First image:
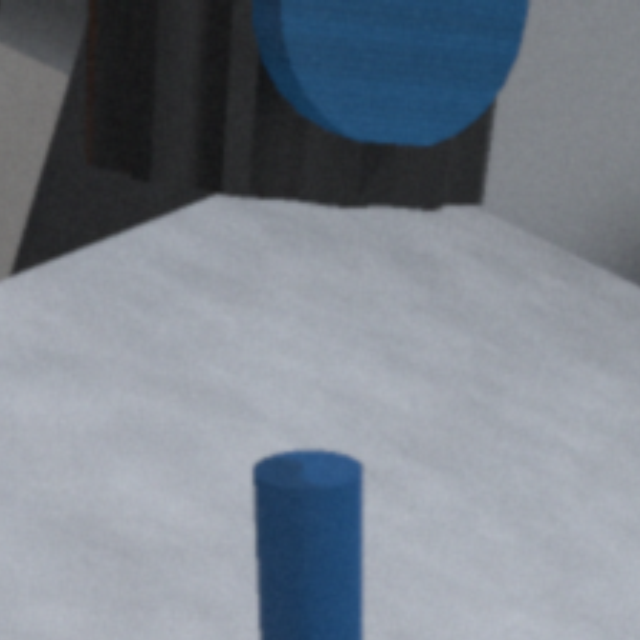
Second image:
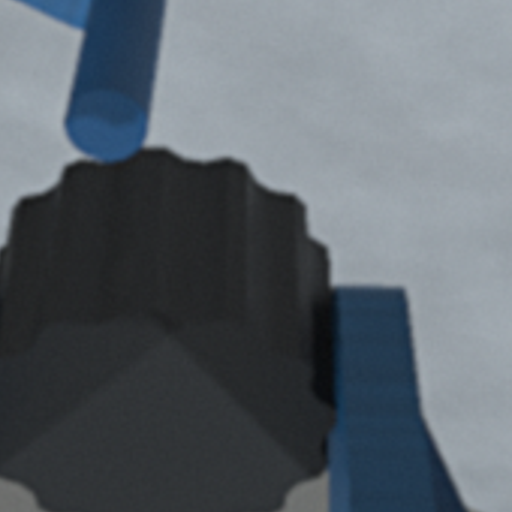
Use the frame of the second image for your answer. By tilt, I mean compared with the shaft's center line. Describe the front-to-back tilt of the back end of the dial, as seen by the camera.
Leaning away from the camera
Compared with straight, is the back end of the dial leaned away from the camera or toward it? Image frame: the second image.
Away from the camera
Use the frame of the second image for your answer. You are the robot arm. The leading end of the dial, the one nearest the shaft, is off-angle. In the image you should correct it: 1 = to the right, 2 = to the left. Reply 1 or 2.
1
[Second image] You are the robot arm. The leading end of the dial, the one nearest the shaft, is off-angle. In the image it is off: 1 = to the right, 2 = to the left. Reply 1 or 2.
2
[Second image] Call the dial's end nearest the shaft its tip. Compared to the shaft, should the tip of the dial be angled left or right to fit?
Right.
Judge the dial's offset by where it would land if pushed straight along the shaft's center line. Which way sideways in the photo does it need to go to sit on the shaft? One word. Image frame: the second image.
left
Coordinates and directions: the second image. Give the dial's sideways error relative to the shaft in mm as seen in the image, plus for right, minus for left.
+5.6 mm
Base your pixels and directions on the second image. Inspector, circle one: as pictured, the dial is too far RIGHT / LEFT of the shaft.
Right
